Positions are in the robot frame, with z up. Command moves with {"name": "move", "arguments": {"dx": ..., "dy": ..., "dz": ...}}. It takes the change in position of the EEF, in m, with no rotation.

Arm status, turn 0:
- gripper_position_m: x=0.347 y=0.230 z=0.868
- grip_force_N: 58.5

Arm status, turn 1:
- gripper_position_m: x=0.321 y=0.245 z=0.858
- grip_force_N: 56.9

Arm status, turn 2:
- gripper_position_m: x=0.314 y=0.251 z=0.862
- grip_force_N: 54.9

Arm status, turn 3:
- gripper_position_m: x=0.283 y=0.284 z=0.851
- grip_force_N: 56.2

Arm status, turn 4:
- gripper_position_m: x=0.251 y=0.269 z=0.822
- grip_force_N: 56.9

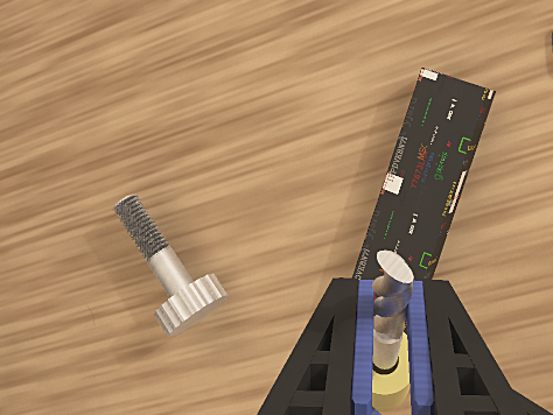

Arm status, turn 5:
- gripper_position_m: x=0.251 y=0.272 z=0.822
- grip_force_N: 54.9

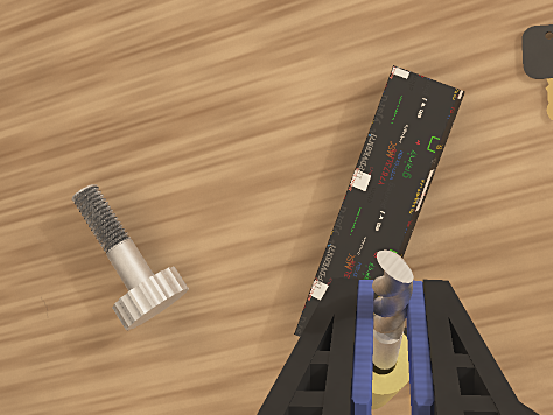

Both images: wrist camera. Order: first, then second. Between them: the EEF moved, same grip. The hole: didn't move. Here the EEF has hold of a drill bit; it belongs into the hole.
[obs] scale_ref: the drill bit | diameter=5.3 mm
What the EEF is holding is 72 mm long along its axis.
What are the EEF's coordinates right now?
x=0.251 y=0.272 z=0.822

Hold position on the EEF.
{"name": "move", "arguments": {"dx": 0.000, "dy": 0.000, "dz": 0.000}}

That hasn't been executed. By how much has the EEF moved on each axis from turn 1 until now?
x=-0.070 y=0.027 z=-0.036
